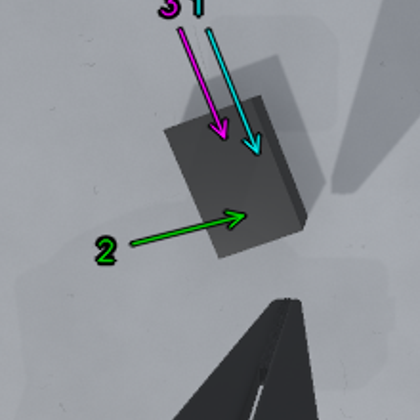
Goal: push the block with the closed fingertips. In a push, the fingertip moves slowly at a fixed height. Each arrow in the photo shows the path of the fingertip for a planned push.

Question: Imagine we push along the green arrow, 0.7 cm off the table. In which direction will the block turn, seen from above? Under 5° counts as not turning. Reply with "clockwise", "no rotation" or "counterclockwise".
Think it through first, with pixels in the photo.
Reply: The push goes from [132, 244] to [242, 215].
In the photo, it goes mostly right.
The center of mass is at [240, 175].
The push's line passes below the center of mass.
Pushing right, below the center of mass, turns it counterclockwise.
Answer: counterclockwise
